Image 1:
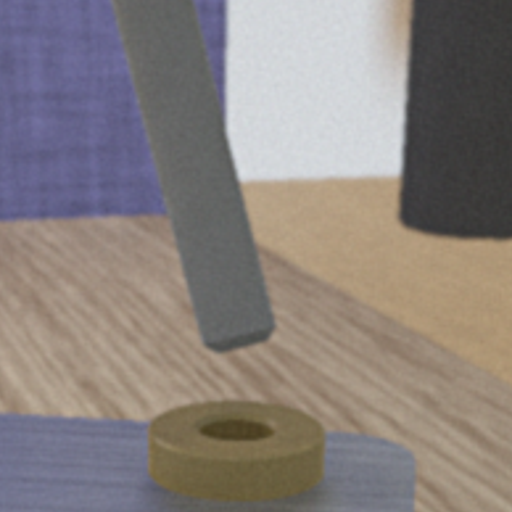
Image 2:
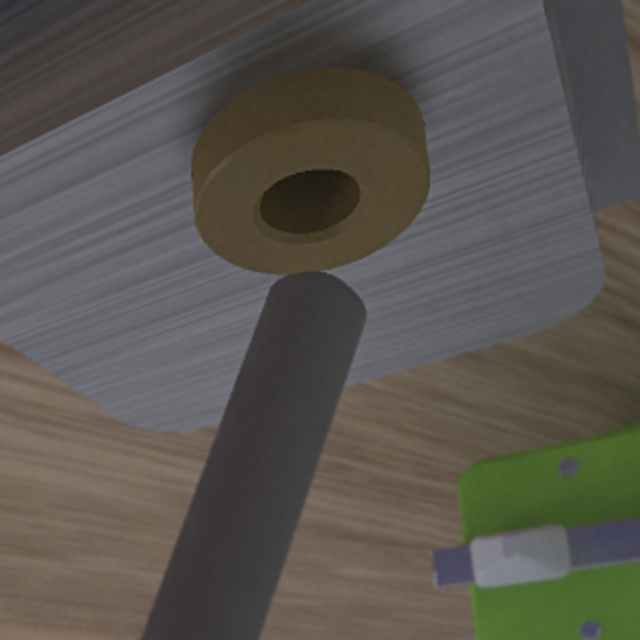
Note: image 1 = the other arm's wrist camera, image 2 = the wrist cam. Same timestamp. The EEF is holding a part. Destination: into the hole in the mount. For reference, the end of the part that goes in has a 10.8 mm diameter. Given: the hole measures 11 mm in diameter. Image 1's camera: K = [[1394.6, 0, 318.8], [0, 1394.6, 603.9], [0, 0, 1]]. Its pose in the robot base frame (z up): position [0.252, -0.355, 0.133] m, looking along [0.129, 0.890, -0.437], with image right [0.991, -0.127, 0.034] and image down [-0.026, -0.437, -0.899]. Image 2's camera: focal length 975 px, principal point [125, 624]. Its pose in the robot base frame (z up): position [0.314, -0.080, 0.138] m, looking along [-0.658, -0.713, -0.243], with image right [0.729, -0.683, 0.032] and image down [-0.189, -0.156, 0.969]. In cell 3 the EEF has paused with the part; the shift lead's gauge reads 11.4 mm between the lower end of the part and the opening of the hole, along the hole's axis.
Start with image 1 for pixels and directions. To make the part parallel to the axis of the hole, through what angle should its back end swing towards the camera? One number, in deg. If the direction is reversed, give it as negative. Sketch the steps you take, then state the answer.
If it were straight, the part would be seen about 74° from end-on
It's seen about 90° from end-on
Its back end leans 90 - 74 = 16° farther from the camera, so its tip points closer to the camera
Final answer: 16
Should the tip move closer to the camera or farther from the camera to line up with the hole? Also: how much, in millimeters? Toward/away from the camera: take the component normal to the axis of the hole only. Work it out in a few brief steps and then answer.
Image 1: tip at [242, 347], hole at [237, 426]
Image 2: tip at [321, 294], hole at [310, 208]
Let g be the gap along the axis, d the offset away from image 1's camera, and s the offset to the right in image 1
s ≈ 0.7 mm
In image 1 it looks 11.0 mm out along the axis: 0.95 g + 0.32 d = 11.0
In image 2 it looks 8.7 mm out along the axis: 0.81 g - 0.53 d - 0.25 s = 8.7
Solving: g = 11.4 mm, d = 0.6 mm
Final answer: closer, 0.6 mm
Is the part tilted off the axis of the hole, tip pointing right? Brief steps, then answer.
Tip at [242, 347]
30 mm back along its center line: [186, 132]
If it were straight, that would be at [244, 124]
The difference has a component of 59.3 px left
At about 7.47 px/mm, that's 59.3 / 7.47 = 7.9 mm
Its back end leans asin(7.9 / 30) = 15° that way, so its tip points right
Final answer: yes
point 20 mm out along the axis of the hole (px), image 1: [238, 288]
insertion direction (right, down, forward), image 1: [-0.03, 0.90, 0.44]
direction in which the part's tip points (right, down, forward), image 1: [0.25, 0.95, 0.19]
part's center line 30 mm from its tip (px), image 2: [234, 541]
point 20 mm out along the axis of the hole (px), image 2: [324, 372]
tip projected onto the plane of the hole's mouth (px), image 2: [312, 202]
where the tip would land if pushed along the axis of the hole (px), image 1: [241, 425]
